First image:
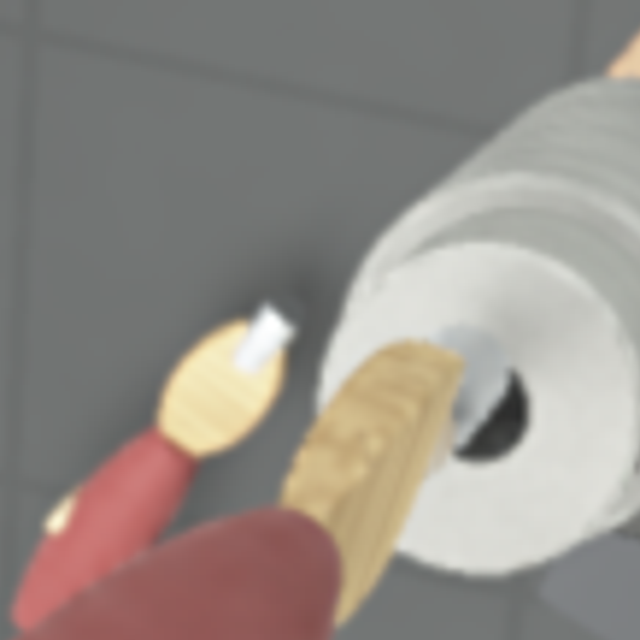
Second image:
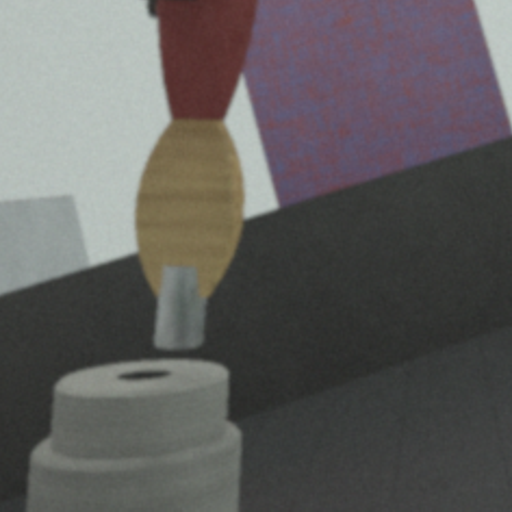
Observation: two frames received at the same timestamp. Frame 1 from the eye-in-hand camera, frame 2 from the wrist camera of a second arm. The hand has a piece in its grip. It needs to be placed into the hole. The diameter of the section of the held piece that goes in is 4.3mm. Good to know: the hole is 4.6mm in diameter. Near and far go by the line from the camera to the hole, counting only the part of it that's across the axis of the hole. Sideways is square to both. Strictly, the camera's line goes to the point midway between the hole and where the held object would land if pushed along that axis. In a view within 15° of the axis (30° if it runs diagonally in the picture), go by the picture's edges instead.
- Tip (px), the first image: [462, 370]
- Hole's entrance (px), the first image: [479, 411]
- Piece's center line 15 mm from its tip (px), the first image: [341, 502]
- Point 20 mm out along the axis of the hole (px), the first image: [299, 610]
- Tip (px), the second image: [178, 344]
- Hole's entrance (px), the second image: [144, 374]
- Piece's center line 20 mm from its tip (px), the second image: [196, 138]
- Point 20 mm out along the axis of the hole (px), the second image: [158, 165]
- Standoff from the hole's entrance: 2.7 mm
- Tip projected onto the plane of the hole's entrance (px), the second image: [176, 373]
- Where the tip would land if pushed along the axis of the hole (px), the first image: [483, 348]

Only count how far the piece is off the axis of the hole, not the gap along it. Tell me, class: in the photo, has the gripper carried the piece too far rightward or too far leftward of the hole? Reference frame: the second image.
It has carried it too far rightward.

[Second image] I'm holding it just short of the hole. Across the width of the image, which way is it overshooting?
To the right.

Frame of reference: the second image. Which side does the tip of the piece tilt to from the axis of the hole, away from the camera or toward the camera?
Away

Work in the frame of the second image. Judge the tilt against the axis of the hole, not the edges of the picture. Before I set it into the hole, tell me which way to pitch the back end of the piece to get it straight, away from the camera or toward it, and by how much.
Away from the camera by 2°

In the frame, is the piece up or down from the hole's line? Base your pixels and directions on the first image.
It's up from the line in the frame.

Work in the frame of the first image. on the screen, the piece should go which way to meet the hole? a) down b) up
a
